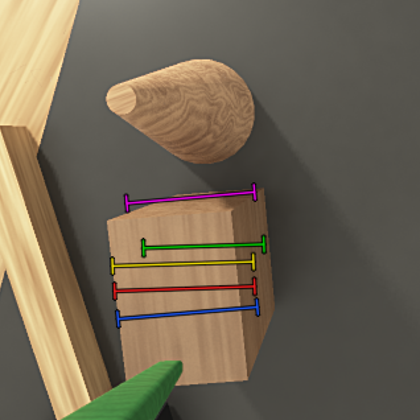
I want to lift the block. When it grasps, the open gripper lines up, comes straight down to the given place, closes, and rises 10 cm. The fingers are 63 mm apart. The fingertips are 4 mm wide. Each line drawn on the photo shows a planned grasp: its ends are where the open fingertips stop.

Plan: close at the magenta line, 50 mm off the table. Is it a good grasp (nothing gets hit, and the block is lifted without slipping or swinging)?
No.
